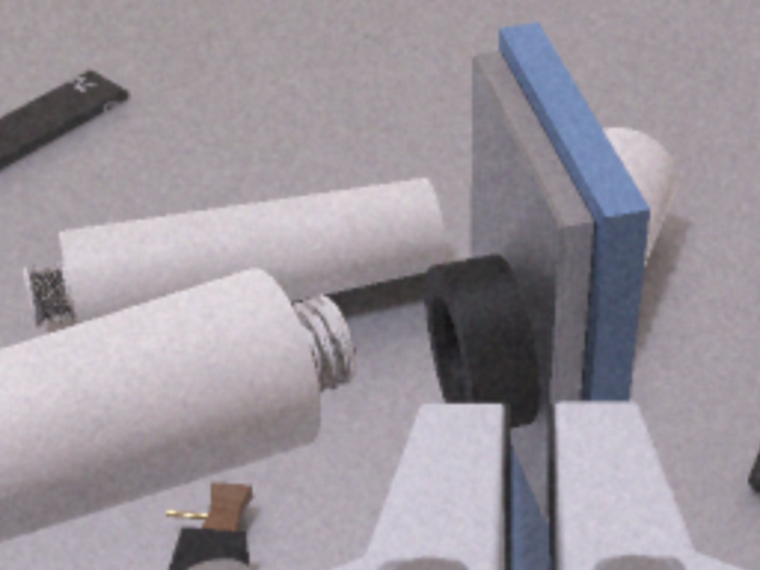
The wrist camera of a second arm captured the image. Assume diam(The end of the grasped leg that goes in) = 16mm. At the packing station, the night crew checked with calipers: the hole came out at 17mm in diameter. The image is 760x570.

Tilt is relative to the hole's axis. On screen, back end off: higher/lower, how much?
Lower, 6°
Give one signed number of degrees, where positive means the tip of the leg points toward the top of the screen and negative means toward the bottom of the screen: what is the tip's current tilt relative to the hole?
6
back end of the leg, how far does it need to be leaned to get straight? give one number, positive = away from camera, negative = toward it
+14°
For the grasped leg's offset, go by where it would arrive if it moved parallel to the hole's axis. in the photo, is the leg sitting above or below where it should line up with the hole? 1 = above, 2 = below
1
